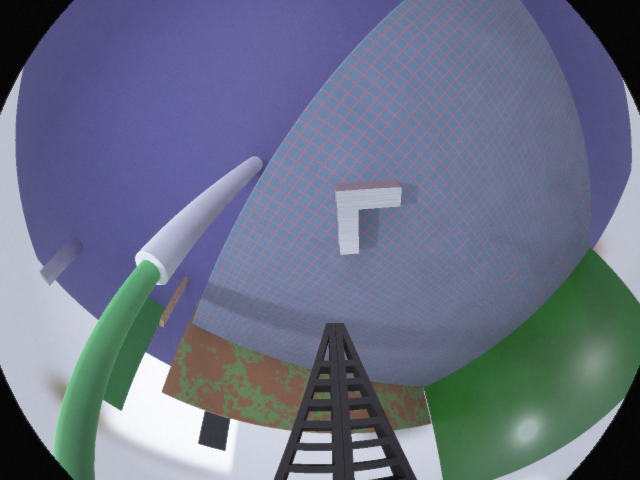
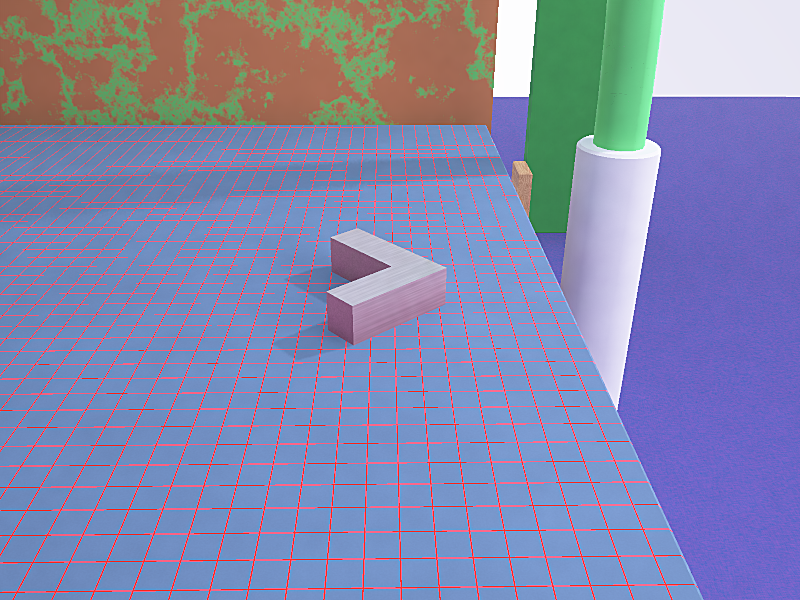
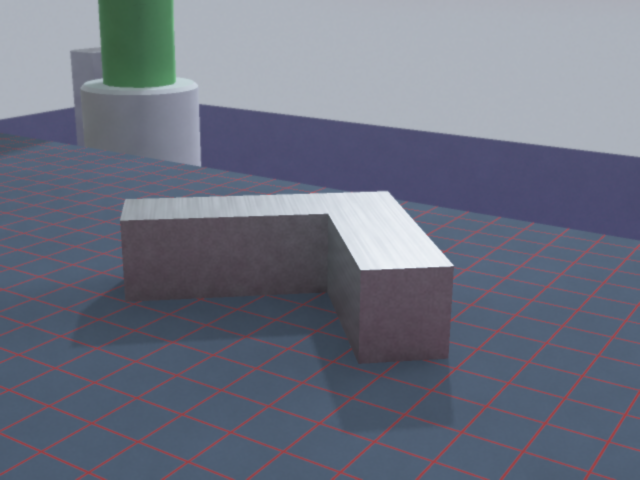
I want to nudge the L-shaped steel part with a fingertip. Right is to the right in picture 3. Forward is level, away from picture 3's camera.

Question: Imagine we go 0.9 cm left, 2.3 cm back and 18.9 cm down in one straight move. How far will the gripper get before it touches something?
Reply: About 18.2 cm
